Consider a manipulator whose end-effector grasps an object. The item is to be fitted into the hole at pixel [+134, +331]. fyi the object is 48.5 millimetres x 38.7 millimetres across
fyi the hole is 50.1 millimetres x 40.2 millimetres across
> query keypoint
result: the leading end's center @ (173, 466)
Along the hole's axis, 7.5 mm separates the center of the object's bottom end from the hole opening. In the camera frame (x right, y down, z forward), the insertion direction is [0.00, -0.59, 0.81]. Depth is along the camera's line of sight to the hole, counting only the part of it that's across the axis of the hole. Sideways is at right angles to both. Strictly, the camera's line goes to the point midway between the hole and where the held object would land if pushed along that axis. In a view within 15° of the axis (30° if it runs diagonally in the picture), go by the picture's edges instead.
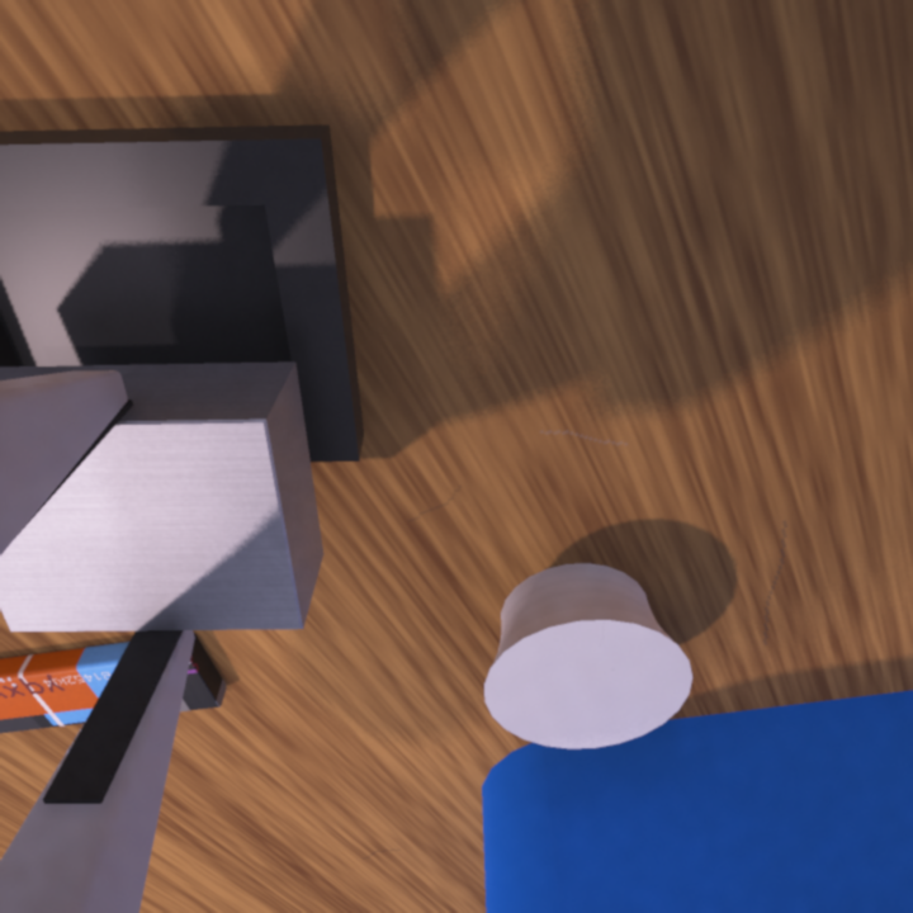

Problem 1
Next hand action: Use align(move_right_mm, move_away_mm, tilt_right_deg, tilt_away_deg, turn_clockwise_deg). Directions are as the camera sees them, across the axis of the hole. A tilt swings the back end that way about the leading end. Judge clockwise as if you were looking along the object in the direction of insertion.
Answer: align(-16.5, -15.3, 4, 4, 0)

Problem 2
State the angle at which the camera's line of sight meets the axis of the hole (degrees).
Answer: 35

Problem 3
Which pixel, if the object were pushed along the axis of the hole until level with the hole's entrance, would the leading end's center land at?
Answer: (185, 441)

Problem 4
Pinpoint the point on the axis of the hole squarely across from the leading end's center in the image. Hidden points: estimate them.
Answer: (117, 352)

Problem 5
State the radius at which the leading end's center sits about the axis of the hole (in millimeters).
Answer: 23
